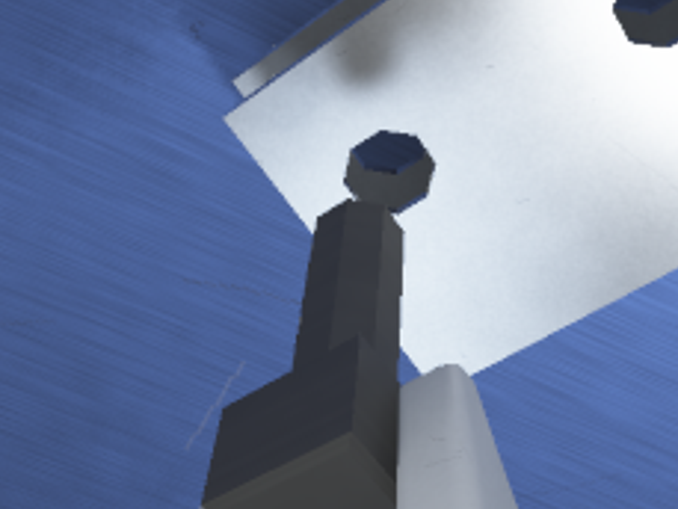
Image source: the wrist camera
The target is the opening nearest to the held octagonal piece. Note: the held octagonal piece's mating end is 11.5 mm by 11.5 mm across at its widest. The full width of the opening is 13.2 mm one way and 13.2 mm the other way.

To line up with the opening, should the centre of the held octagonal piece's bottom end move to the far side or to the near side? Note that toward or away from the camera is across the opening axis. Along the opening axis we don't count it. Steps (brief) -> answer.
Tip at (357,240), opening at (389,173)
Gap along the axis ≈ 30.7 mm
Pushed straight in, it lands at (361,140)
Its miss has a component of 33.5 px to the near side
Scale that way ≈ 6.25 px/mm
Offset = 33.5 / 6.25 = 5.4 mm
Answer: far side

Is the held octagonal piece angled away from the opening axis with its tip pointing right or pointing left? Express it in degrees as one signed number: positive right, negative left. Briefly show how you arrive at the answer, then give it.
Tip at (357,240)
50 mm back along its center line: (329,501)
If it were straight, that would be at (347,493)
The difference has a component of 17.8 px left
At about 10.25 px/mm, that's 17.8 / 10.25 = 1.7 mm
Its back end leans asin(1.7 / 50) = 2° that way, so its tip points right
Answer: 2

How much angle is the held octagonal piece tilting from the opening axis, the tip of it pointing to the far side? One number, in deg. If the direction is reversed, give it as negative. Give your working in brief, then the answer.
If it were straight, the held octagonal piece would be seen about 29° from end-on
It's seen about 30° from end-on
Its back end leans 30 - 29 = 1° to the far side, so its tip points to the near side
Answer: -1
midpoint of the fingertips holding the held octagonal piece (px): (331,436)
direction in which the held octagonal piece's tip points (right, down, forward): [0.13, -0.67, 0.73]
